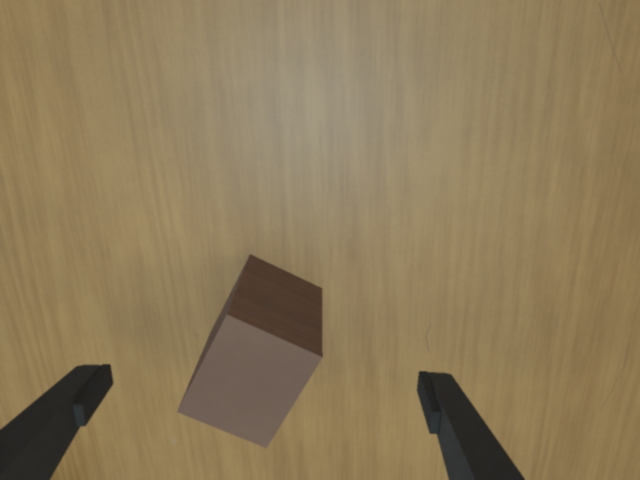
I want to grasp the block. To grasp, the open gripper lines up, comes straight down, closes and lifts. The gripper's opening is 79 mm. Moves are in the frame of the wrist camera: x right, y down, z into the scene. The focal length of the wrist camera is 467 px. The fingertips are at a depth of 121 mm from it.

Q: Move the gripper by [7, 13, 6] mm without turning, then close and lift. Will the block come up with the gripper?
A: No.

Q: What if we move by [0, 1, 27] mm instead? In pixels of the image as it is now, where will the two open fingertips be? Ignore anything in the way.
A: [150, 352] and [399, 357]

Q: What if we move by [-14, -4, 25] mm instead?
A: [105, 336] and [357, 342]

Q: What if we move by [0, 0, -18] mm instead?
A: [77, 396] and [434, 404]

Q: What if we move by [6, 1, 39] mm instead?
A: [180, 344] and [410, 349]

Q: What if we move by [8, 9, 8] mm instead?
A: [155, 398] and [440, 404]

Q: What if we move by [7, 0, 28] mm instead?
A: [172, 347] and [419, 353]

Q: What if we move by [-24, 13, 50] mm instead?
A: [107, 369] and [322, 374]

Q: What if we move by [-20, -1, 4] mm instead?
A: [42, 364] and [338, 371]
